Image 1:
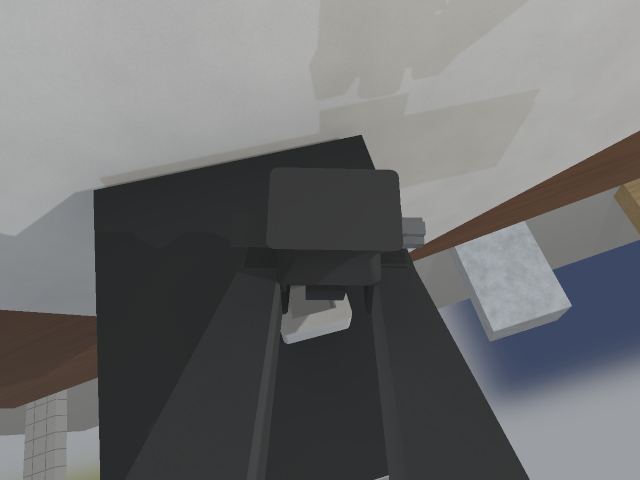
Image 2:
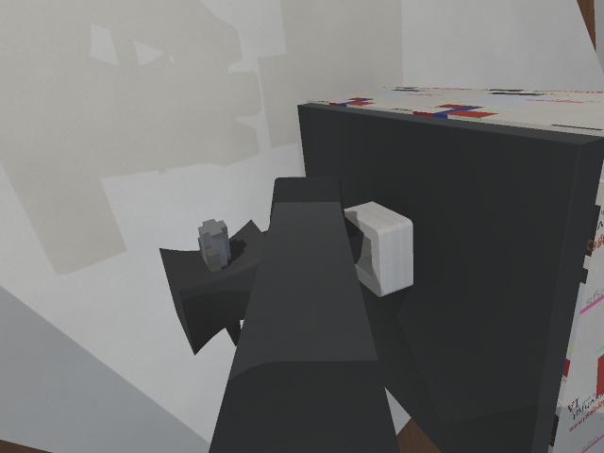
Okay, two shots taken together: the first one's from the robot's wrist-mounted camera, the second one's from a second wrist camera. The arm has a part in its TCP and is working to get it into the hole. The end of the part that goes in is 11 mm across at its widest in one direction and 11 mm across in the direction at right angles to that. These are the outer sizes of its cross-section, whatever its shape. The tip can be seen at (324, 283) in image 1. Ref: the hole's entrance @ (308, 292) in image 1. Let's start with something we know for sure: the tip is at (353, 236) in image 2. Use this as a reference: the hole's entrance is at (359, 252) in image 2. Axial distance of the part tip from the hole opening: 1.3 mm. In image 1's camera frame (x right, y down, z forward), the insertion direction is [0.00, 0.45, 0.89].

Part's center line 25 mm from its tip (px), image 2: (279, 264)
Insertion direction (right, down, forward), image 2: [0.91, -0.26, 0.32]
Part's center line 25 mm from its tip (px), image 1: (328, 257)
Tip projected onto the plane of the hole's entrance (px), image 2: (356, 235)
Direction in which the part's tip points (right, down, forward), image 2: [0.86, -0.30, 0.41]
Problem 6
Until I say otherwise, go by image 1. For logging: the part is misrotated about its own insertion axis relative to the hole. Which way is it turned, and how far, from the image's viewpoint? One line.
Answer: clockwise 15.3 degrees
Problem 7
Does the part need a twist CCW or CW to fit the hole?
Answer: It needs a 15.3° twist CCW.
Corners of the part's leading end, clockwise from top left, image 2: (345, 216), (363, 232), (360, 256), (343, 240)
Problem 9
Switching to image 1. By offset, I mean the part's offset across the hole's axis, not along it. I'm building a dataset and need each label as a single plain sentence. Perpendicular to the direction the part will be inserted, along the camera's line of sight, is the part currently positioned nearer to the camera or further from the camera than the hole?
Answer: It is positioned further from the camera.
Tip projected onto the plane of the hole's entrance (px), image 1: (324, 285)
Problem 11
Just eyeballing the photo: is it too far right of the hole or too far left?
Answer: It's too far right.
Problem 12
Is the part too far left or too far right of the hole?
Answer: right
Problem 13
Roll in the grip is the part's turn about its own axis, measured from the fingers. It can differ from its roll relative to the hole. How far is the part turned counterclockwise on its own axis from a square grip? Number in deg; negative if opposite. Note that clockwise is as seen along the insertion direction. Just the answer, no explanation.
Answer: -0.2
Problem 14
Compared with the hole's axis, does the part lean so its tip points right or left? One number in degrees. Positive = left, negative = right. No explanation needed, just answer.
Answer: 1.3
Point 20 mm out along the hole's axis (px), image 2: (299, 271)
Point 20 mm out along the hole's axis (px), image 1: (307, 265)
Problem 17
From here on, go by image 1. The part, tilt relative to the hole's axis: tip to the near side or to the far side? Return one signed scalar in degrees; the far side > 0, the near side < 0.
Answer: 6.0
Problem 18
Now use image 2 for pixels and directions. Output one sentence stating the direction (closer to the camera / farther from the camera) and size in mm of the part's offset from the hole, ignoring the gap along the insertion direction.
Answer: The part is 2 mm closer to the camera.
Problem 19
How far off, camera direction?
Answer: 2 mm too close to the camera.
